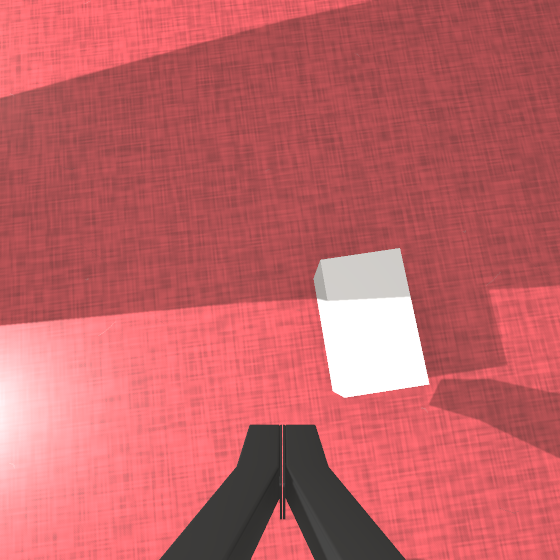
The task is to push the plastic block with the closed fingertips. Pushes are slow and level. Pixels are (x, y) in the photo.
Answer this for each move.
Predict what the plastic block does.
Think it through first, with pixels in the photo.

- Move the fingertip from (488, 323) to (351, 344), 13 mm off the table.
Center of mass: (363, 324)
Looking along the push, its line passes 7 mm left of the center of mass.
Pushing on the left turns it clockwise.
Answer: It slides, and turns clockwise by about 60° (seen from above).
